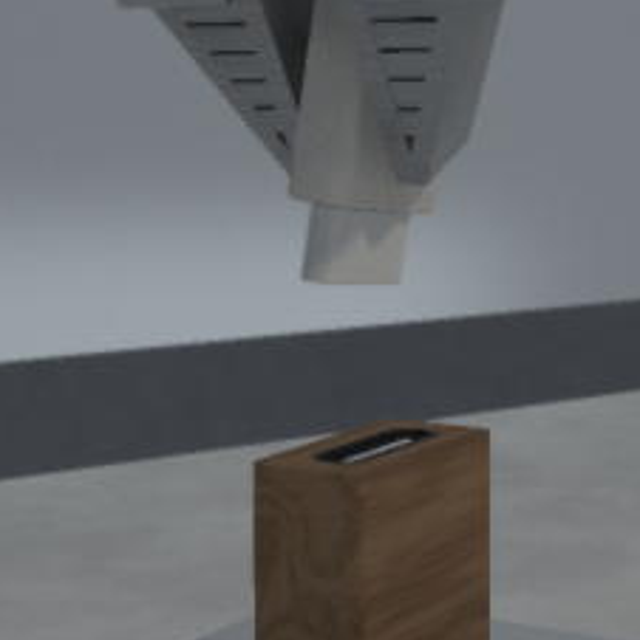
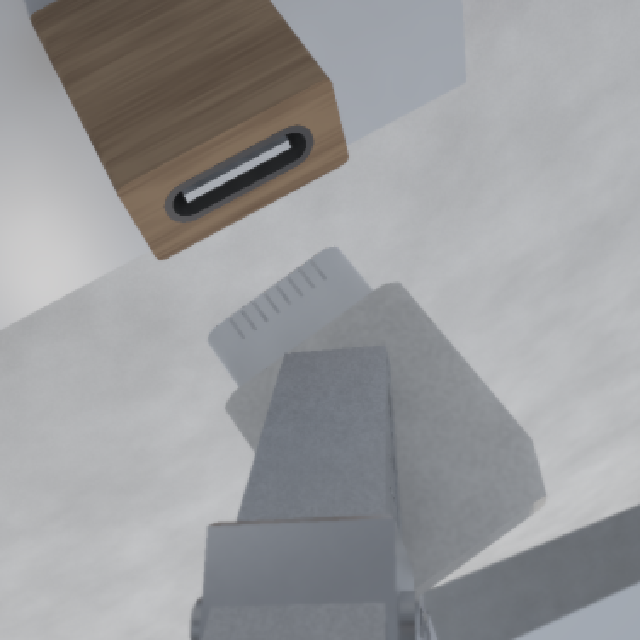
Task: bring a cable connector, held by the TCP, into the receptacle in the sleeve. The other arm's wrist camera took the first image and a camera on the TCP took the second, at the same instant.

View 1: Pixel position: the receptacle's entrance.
(376, 445)
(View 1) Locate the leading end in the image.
(352, 282)
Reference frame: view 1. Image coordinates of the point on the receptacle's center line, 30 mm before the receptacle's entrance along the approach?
(375, 223)
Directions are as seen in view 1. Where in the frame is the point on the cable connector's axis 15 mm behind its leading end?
(368, 169)
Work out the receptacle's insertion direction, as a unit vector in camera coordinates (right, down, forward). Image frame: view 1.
[0.00, 1.00, 0.07]
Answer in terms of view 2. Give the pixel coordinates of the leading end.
(273, 295)
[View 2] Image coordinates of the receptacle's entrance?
(239, 174)
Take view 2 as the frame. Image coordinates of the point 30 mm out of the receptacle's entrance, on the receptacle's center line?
(330, 322)
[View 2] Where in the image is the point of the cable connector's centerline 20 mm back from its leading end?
(358, 408)
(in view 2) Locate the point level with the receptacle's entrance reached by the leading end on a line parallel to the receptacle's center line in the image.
(209, 186)
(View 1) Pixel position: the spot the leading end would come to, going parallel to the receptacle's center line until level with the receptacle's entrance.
(353, 451)
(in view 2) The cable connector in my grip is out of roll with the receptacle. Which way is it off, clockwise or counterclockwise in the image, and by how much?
Counterclockwise, by 4°.
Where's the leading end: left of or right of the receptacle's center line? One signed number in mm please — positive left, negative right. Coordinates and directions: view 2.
4.7
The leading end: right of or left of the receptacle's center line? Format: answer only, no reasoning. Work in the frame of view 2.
Left
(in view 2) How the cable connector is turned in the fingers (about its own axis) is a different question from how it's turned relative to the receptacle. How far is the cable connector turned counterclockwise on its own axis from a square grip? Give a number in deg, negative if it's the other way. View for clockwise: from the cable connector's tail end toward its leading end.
4
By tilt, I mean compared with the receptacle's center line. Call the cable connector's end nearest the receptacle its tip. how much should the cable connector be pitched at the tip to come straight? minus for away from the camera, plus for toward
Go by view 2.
-7°
